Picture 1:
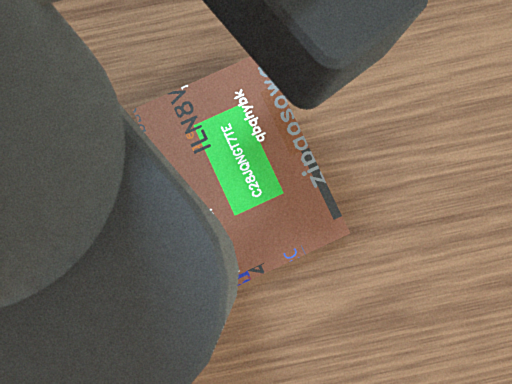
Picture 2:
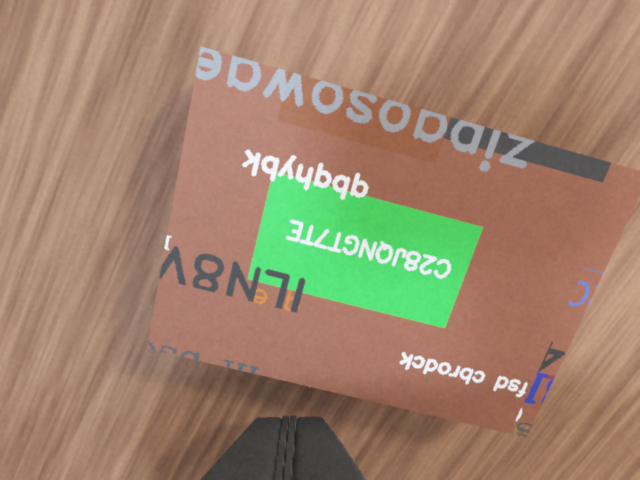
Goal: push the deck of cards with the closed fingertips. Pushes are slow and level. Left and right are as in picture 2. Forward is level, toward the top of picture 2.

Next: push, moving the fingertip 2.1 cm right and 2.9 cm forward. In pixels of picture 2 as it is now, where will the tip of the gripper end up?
[381, 330]

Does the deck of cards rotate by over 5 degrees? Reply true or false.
true
